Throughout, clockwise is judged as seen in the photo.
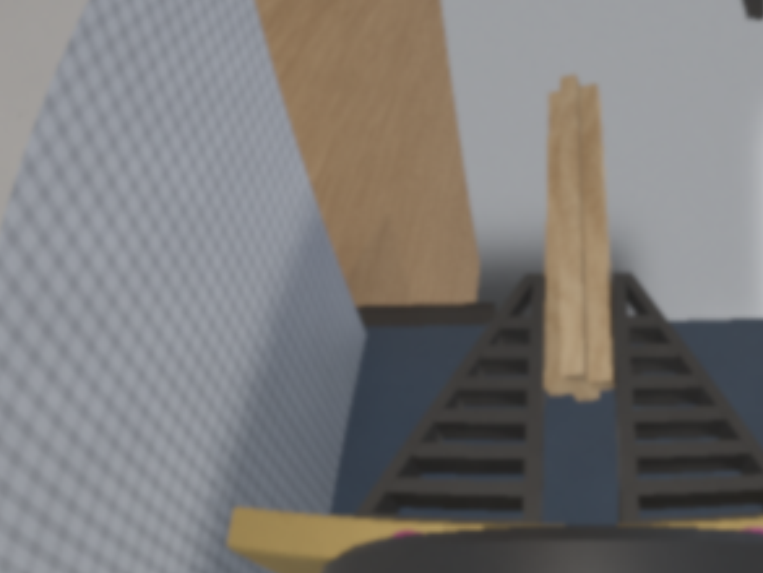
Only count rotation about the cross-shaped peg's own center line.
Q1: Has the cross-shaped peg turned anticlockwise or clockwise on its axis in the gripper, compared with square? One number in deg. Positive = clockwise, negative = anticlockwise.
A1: -14
